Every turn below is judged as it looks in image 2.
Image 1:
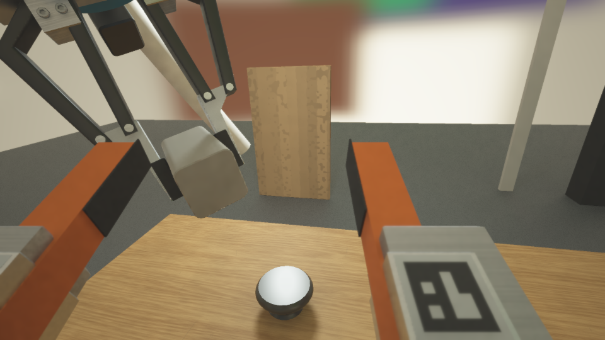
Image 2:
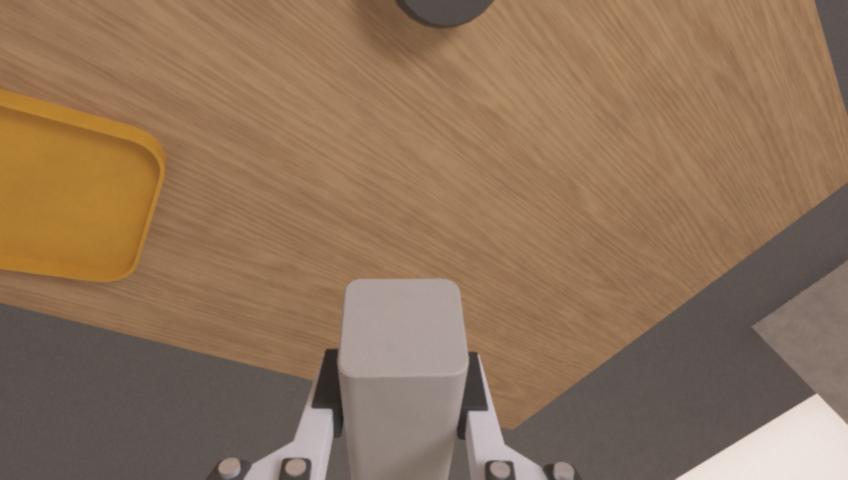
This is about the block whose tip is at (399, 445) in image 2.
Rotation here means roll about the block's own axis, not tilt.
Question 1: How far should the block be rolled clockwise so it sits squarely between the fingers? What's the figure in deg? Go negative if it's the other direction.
2
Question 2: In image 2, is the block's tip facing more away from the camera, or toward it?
Away
